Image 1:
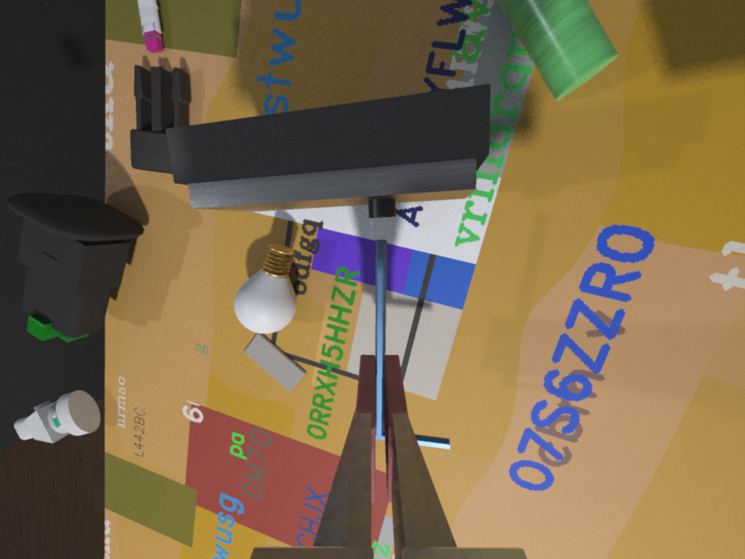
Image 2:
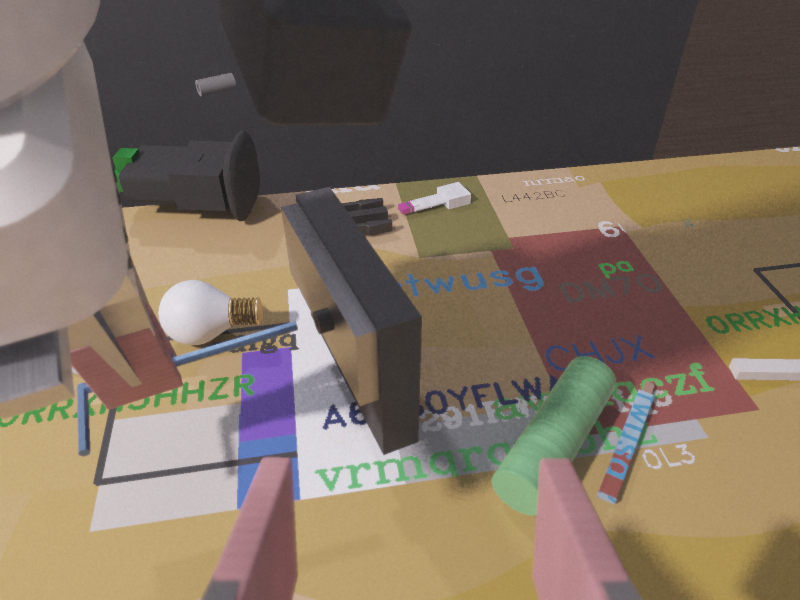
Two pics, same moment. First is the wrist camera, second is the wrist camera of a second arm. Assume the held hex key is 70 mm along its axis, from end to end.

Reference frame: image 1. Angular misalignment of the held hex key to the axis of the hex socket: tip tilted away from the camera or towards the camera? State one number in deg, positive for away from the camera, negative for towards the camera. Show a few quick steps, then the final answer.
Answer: If it were straight, the held hex key would be seen about 93° from end-on
It's seen about 97° from end-on
Its back end leans 97 - 93 = 4° away from the camera, so its tip points towards the camera
Answer: -4
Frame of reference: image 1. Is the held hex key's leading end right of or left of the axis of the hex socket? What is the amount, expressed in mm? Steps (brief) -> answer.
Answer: Tip at [381, 240], hex socket at [382, 217]
Gap along the axis ≈ 6.6 mm
Pushed straight in, it lands at [380, 217]
Its miss has a component of 1.9 px left
Scale that way ≈ 3.42 px/mm
Offset = 1.9 / 3.42 = 0.6 mm
Answer: left, 0.6 mm
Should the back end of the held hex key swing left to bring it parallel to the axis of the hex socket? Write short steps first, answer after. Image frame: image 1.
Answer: Tip at [381, 240]
50 mm back along its center line: [379, 388]
If it were straight, that would be at [387, 395]
The difference has a component of 7.8 px left
At about 3.03 px/mm, that's 7.8 / 3.03 = 2.6 mm
Its back end leans asin(2.6 / 50) = 3° that way, so its tip points right
Answer: no
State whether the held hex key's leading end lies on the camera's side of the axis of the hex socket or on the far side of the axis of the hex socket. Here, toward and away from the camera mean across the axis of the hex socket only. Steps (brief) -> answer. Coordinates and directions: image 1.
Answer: Image 1: tip at [381, 240], hex socket at [382, 217]
Image 2: tip at [297, 325], hex socket at [316, 323]
Let g be the gap along the axis, d the offset away from image 1's camera, and s the offset to the right in image 1
s ≈ -0.6 mm
In image 1 it looks 6.5 mm out along the axis: 1.0 g + 0.02 d = 6.5
In image 2 it looks -1.1 mm across the axis (down is positive): 0.58 d + 0.81 s = -1.1
Solving: g = 6.5 mm, d = -1.1 mm
Answer: camera's side
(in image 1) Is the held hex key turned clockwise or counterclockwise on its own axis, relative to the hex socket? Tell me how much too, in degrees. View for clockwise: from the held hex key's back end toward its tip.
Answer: Unclear from this view: somewhere between 8 deg clockwise and 31 deg counterclockwise. A closer look or another angle would help.
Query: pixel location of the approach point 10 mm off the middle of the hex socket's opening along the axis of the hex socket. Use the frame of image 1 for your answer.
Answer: [383, 251]
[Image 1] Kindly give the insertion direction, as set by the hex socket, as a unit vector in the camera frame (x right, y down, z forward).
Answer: [-0.05, -0.98, -0.18]
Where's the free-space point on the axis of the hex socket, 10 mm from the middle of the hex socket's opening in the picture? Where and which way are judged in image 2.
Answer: [287, 331]
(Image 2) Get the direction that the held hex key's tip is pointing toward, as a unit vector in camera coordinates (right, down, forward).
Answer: [0.93, -0.28, 0.23]
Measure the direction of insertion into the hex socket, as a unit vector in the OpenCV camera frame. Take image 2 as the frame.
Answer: [0.91, -0.28, 0.31]
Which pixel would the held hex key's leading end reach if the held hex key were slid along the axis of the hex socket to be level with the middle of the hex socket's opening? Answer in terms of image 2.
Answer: [315, 319]
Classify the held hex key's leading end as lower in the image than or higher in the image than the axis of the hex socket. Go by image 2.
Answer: higher
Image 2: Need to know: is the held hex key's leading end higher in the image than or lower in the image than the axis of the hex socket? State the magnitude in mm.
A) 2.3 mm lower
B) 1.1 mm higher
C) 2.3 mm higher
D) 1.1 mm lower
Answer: B
